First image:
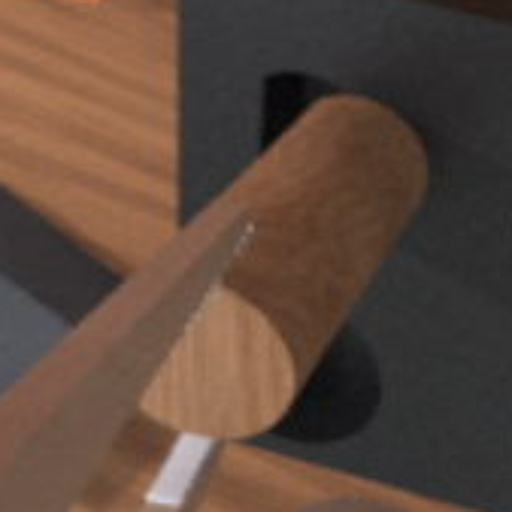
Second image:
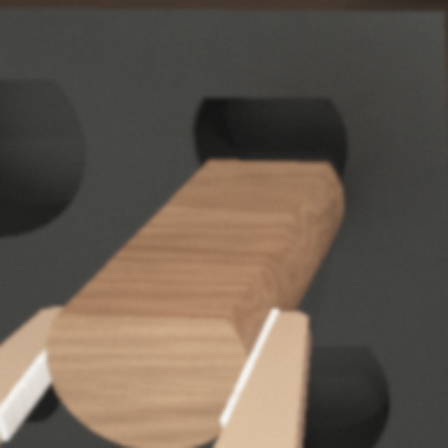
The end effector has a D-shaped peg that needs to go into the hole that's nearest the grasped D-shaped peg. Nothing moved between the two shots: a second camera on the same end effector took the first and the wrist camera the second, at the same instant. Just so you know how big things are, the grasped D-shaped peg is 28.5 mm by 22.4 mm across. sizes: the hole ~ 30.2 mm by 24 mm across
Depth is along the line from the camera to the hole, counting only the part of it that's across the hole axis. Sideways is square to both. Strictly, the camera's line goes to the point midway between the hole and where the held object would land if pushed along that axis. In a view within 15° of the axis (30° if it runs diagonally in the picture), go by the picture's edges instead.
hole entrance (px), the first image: (304, 144)
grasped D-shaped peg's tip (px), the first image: (355, 163)
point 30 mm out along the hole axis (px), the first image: (220, 225)
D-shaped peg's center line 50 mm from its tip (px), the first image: (223, 324)
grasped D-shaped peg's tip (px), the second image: (272, 199)
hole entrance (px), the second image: (269, 143)
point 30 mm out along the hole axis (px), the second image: (213, 201)
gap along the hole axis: 0.0017 m
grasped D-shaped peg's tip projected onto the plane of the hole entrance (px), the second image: (274, 196)
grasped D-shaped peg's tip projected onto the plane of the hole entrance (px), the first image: (359, 159)
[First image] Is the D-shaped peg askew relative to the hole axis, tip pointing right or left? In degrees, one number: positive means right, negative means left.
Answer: -1
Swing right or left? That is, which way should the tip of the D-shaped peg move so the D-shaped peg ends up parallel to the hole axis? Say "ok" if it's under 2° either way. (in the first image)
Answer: ok
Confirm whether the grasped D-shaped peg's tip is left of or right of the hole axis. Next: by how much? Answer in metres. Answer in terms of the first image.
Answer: right, 0.0095 m
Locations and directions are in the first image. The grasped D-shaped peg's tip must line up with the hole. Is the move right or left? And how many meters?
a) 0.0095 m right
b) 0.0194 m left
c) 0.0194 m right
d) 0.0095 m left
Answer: d
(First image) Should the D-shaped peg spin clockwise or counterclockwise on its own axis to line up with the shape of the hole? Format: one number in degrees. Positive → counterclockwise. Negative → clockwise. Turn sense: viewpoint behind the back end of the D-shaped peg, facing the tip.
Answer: 1
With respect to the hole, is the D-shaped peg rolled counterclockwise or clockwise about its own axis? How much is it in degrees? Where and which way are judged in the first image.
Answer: clockwise, 1°
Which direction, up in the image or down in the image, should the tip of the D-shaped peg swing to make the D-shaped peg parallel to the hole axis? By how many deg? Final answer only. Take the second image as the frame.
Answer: down, 2°
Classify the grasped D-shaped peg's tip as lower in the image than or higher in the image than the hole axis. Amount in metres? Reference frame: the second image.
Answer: lower, 0.0113 m
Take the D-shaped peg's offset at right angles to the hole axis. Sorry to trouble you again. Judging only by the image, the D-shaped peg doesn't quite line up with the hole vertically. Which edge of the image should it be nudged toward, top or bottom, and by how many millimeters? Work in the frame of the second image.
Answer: Top, 11.3 mm
